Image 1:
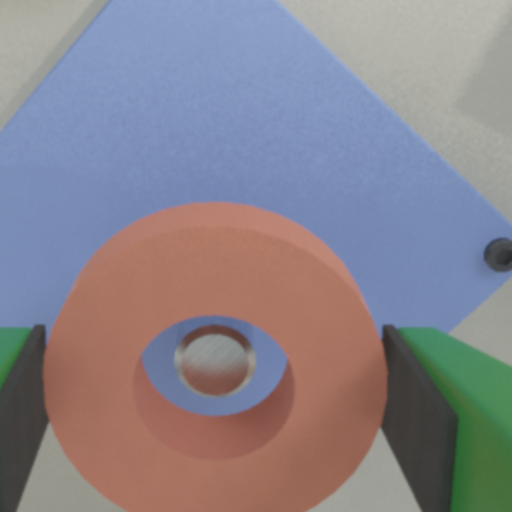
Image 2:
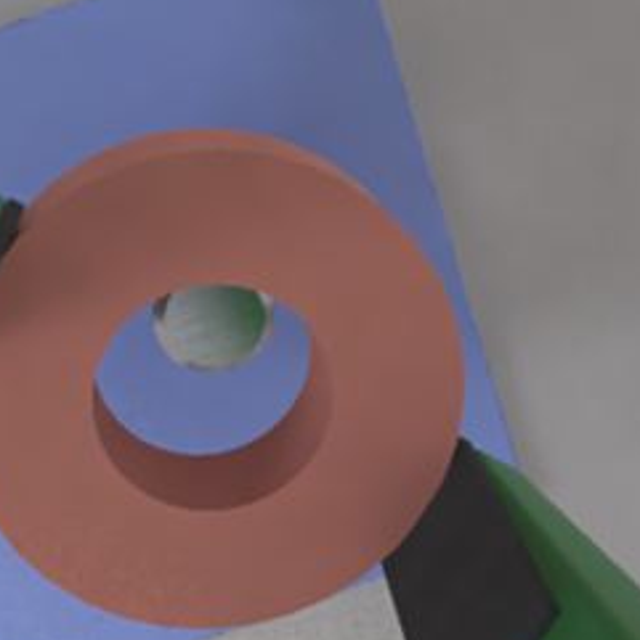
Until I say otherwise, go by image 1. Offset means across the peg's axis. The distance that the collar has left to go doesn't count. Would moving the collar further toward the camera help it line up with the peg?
No
